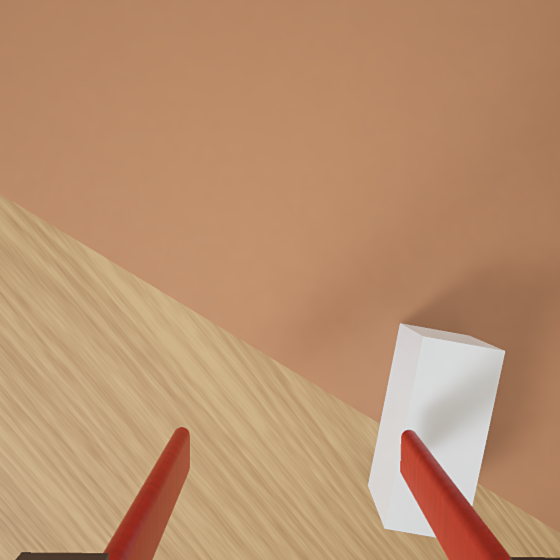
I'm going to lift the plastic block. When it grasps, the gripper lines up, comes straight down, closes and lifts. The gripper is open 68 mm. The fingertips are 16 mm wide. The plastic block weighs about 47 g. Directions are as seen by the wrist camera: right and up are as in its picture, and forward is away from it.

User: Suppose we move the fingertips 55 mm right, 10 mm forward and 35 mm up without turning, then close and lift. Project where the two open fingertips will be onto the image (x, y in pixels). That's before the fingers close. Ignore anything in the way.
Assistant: (355, 338) and (550, 340)

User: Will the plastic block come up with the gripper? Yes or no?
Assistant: Yes
